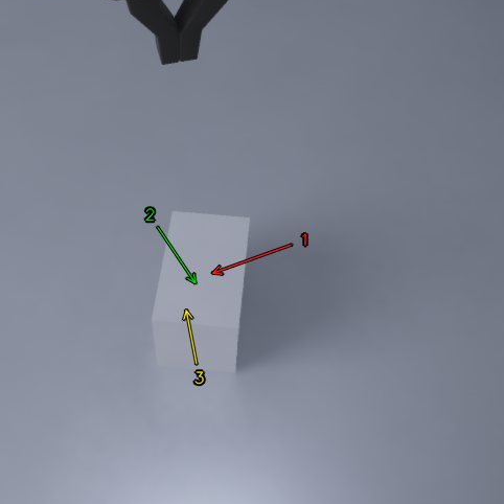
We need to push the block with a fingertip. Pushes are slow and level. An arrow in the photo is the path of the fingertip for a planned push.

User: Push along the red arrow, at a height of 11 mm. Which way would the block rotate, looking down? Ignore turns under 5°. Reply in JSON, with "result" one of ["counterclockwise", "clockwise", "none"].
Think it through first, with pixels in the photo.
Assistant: The push goes from (291, 244) to (213, 272).
In the photo, it goes mostly left.
The center of mass is at (203, 291). Projected to the push's height, it's at (203, 303).
The push's line passes above the center of mass.
Pushing left, above the center of mass, turns it counterclockwise.
Answer: {"result": "counterclockwise"}
